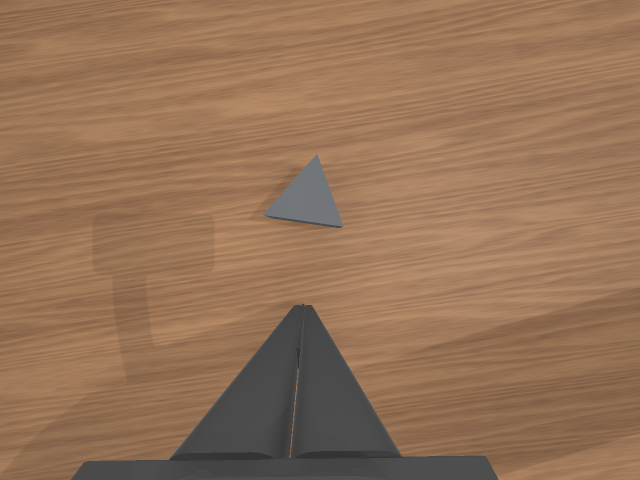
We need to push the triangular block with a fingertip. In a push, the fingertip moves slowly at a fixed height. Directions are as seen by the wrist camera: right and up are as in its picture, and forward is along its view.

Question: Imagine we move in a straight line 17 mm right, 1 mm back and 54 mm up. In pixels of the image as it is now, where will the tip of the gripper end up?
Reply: [335, 209]

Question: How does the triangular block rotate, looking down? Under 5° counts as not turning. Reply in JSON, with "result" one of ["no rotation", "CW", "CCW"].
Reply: {"result": "CCW"}

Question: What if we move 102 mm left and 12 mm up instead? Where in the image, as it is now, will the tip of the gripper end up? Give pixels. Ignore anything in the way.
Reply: [109, 290]

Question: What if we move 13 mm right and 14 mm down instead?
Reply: [327, 340]

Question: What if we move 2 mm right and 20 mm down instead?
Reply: [306, 352]
